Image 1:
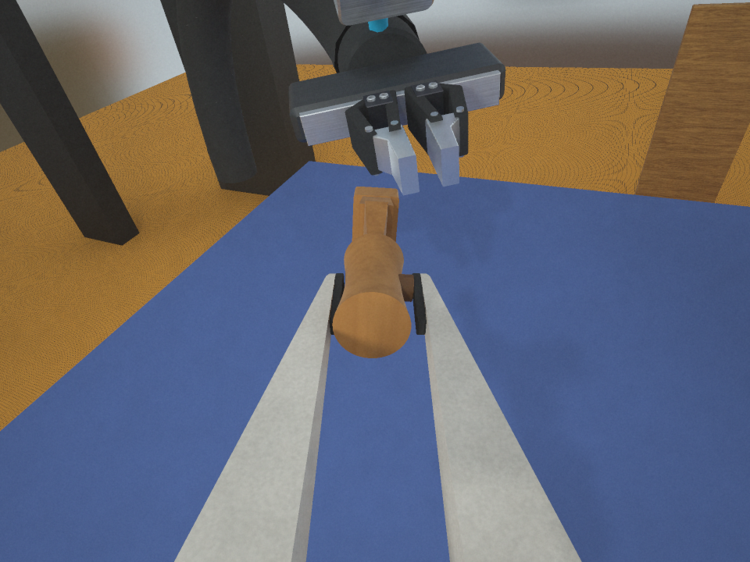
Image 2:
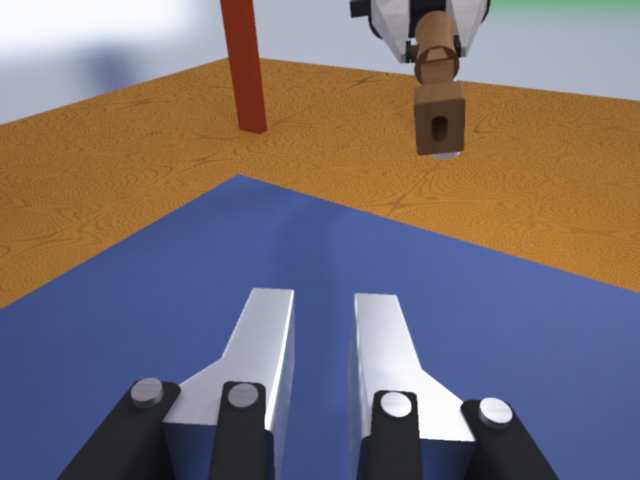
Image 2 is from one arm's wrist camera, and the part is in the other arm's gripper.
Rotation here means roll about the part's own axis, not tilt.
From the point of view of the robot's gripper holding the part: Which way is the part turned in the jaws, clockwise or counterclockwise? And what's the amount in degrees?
clockwise, 3°
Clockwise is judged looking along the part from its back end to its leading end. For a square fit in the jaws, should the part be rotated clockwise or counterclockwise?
counterclockwise
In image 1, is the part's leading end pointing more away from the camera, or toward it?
away
